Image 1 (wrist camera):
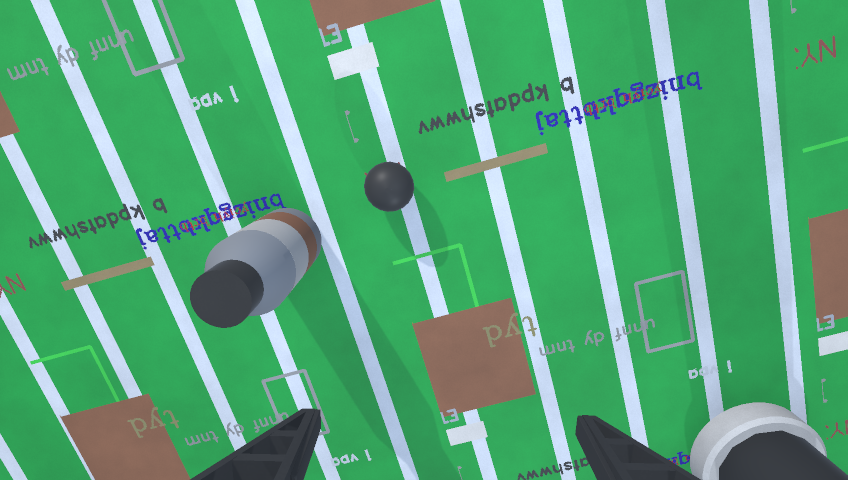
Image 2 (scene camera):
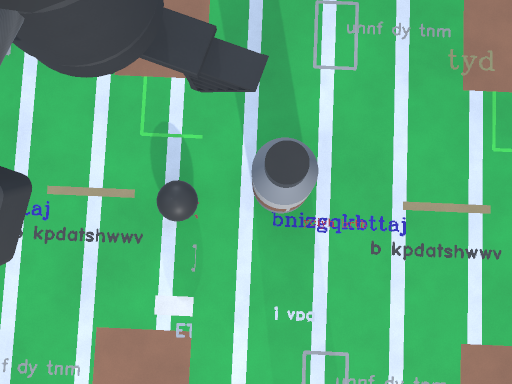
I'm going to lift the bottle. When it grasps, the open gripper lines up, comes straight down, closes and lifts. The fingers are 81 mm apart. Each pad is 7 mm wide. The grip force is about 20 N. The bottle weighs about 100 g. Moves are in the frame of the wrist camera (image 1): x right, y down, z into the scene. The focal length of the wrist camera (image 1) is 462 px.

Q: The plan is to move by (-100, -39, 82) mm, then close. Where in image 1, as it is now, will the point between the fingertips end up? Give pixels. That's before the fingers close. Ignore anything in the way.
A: (237, 278)

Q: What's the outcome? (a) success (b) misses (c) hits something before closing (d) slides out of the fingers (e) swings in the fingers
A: a
